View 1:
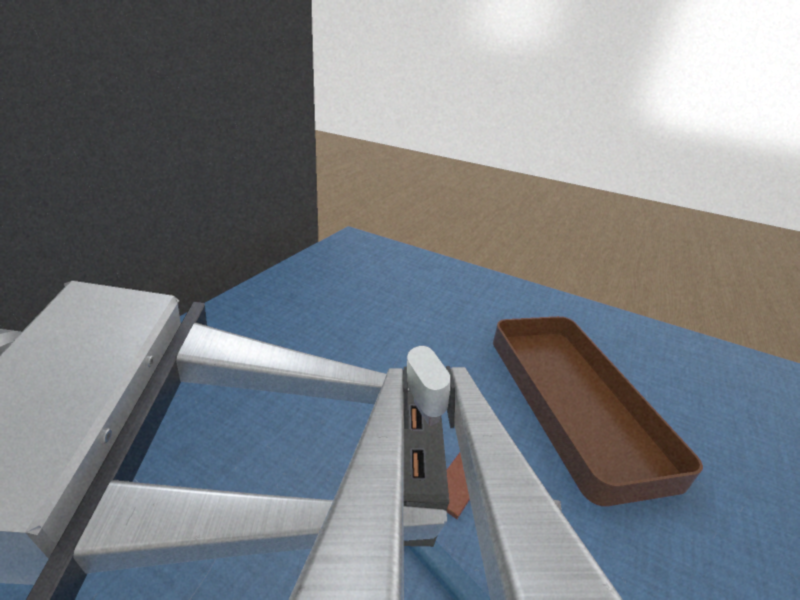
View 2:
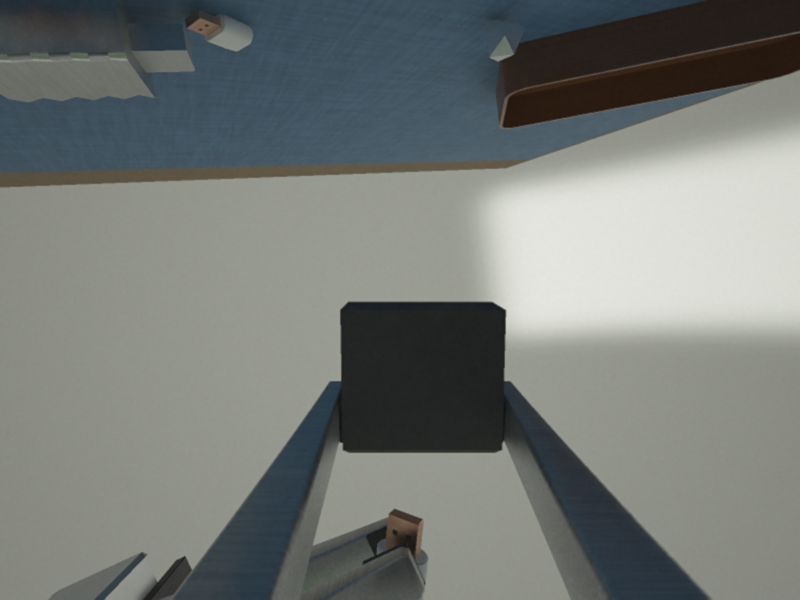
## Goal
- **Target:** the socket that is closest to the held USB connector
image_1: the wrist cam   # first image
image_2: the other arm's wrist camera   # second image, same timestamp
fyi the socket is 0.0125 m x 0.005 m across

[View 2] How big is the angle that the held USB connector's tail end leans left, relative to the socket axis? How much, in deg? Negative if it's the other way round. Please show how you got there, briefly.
Tip at [406, 516]
10 mm back along its center line: [403, 544]
If it were straight, that would be at [406, 542]
The difference has a component of 3.0 px left
At about 2.84 px/mm, that's 3.0 / 2.84 = 1.1 mm
Its tail end leans asin(1.1 / 10) = 6° that way, so its tip points right
So: 6
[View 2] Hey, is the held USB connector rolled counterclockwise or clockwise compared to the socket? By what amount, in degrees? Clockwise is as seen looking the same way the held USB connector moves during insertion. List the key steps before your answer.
Across its tip, its midline runs from [391, 510] to [421, 521]
Matched to the socket, that would run from [389, 514] to [423, 517]
So it's rolled about 28° counterclockwise
So: counterclockwise, 28°
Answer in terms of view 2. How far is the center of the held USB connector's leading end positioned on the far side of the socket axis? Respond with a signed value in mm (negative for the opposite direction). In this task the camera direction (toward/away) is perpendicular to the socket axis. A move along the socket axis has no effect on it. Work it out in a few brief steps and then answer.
View 2: tip at [406, 516], socket at [387, 442]
View 1: tip at [426, 411], socket at [418, 463]
Let g be the gap along the axis, d the offset away from view 2's camera, and s the offset to the right in view 2
s ≈ 6.3 mm
In view 2 it looks 24.4 mm out along the axis: 0.9 g - 0.43 d + 0.01 s = 24.4
In view 1 it looks -1.2 mm across the axis (right is positive): 0.97 d - 0.23 s = -1.2
Solving: g = 27.2 mm, d = 0.3 mm
So: 0.3
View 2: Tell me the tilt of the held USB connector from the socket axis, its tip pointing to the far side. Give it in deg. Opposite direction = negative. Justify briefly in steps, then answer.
Tip at [406, 516]
10 mm back along its center line: [403, 544]
If it were straight, that would be at [406, 542]
The difference has a component of 2.1 px to the near side
At about 1.97 px/mm, that's 2.1 / 1.97 = 1.1 mm
Its tail end leans asin(1.1 / 10) = 6° that way, so its tip points to the far side
So: 6
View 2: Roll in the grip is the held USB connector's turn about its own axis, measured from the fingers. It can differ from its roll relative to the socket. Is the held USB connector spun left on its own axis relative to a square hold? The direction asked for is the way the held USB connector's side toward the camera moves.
yes
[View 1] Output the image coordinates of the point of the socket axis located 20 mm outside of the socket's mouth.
[424, 436]
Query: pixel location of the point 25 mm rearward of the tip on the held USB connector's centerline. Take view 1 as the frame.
[428, 374]
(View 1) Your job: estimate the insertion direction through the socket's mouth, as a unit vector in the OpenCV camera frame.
[-0.09, 0.76, 0.65]
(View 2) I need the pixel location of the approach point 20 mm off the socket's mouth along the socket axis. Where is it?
[388, 497]
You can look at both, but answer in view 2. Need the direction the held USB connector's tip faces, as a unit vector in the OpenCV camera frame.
[0.10, -0.99, -0.01]
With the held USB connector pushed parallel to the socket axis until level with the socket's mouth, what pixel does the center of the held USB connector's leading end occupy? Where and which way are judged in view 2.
[406, 442]
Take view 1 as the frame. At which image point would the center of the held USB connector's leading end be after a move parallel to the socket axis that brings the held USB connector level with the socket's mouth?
[418, 449]
